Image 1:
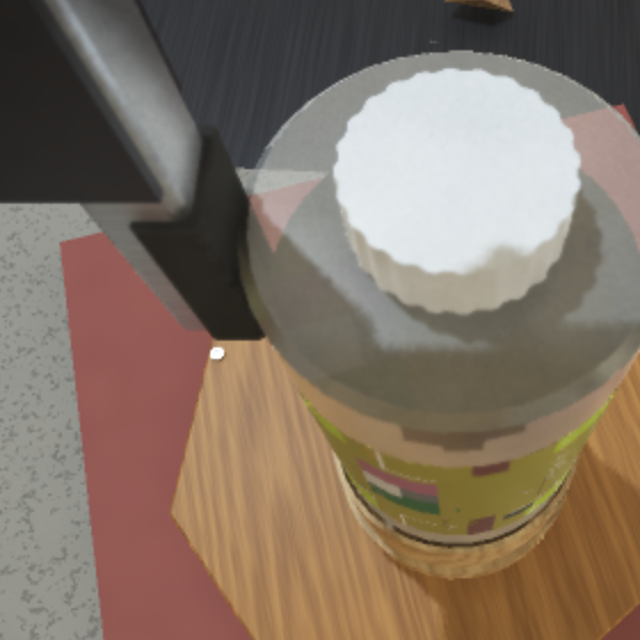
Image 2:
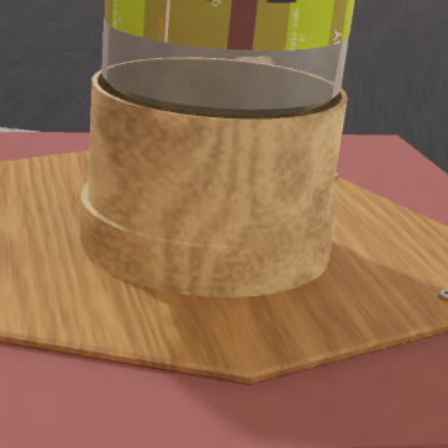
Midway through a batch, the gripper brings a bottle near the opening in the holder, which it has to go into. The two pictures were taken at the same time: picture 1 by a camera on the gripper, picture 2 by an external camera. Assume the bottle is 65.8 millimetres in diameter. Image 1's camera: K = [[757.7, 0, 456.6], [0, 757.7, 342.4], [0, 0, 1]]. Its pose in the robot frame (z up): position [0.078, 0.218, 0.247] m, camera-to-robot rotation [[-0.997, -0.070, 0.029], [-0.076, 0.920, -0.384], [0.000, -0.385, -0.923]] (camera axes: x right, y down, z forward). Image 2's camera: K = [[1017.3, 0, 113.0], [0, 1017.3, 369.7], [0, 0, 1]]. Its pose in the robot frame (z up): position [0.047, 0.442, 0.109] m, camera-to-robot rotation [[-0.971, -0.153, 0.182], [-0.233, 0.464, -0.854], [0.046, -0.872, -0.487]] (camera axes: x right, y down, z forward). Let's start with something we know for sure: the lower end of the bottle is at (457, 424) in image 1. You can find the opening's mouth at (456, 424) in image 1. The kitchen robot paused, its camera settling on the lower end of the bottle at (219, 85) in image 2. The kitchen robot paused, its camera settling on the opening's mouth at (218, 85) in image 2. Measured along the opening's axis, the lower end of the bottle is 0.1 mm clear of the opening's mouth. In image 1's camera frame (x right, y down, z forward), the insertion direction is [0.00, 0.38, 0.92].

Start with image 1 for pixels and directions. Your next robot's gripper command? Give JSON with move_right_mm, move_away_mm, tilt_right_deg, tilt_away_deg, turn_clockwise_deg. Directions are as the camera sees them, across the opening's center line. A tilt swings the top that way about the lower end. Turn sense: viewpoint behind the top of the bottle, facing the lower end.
{"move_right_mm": -0.2, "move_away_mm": 0.1, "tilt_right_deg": 0, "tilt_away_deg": 0, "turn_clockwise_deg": 0}
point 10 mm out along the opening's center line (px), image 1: (456, 413)
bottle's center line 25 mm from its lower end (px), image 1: (457, 395)
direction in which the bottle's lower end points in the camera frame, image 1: [0.00, 0.38, 0.92]
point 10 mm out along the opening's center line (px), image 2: (222, 48)
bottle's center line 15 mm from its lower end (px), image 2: (225, 29)
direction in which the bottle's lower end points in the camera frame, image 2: [-0.05, 0.87, 0.49]
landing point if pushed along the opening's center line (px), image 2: (219, 85)
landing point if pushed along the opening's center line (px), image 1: (457, 424)
